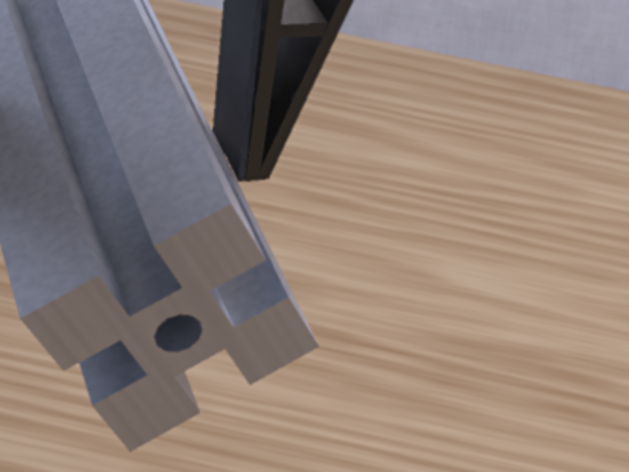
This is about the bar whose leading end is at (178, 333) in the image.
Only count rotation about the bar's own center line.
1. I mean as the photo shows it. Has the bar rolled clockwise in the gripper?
No
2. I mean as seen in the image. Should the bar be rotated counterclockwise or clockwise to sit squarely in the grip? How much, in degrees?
Clockwise, 30 degrees
